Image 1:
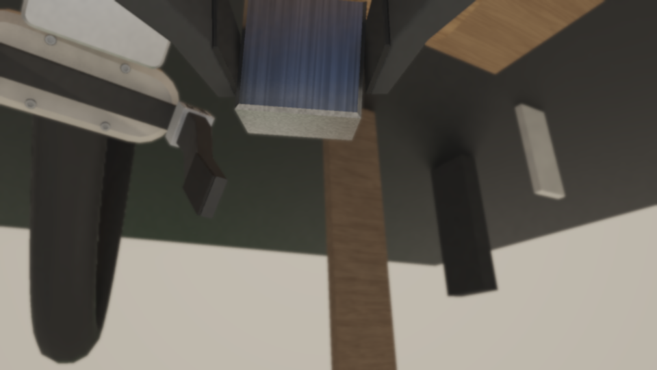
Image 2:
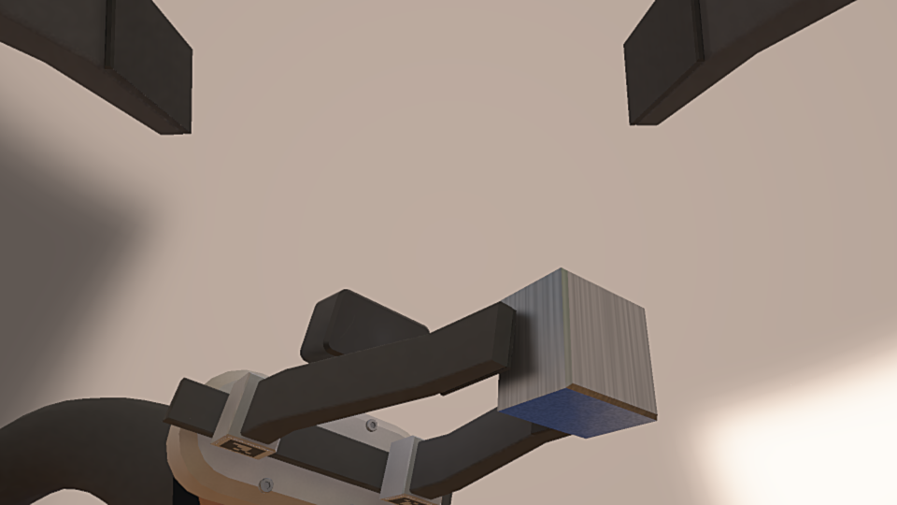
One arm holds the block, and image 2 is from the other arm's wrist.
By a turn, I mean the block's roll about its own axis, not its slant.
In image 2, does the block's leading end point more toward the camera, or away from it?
toward

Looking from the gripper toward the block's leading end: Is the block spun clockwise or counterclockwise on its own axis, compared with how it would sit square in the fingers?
clockwise
